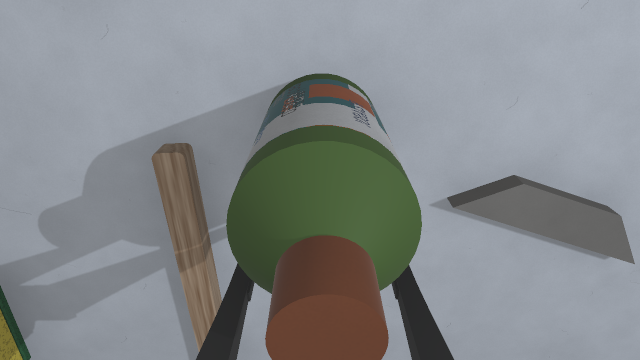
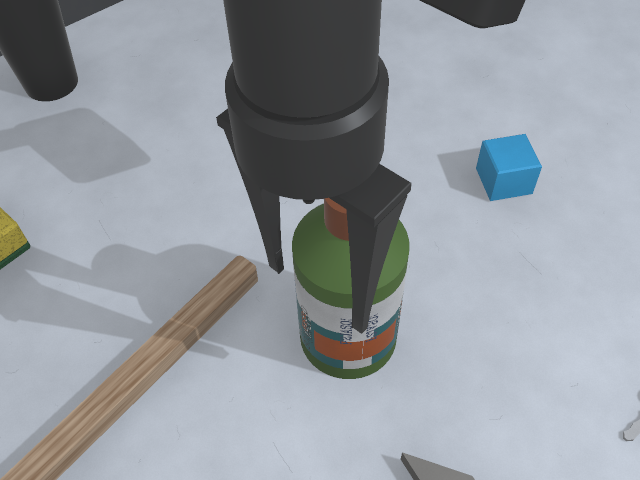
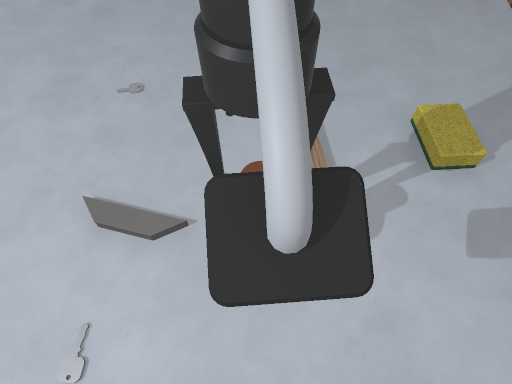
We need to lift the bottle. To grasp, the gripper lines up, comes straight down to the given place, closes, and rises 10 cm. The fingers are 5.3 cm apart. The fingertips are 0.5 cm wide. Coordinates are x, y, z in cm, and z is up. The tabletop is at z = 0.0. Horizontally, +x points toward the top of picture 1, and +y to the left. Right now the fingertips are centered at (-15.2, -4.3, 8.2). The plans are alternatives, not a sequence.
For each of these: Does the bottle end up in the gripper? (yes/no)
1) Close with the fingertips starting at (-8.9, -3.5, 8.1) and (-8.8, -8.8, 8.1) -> no
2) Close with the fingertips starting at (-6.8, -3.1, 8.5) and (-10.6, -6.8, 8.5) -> no
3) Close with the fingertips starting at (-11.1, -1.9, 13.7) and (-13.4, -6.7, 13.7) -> yes
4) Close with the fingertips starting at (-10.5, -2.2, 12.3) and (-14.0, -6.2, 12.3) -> yes
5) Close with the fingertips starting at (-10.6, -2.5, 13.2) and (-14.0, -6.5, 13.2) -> yes
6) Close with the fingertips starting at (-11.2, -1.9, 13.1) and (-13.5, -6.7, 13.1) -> yes
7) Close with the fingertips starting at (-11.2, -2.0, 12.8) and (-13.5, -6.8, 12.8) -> yes
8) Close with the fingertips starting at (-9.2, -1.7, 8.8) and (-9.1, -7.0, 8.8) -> no
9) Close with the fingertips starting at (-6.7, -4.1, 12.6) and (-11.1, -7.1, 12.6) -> no
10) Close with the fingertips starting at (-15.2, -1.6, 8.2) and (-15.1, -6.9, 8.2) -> no
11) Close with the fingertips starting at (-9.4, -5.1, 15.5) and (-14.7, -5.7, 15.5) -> no
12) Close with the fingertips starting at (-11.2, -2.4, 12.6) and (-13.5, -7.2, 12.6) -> yes
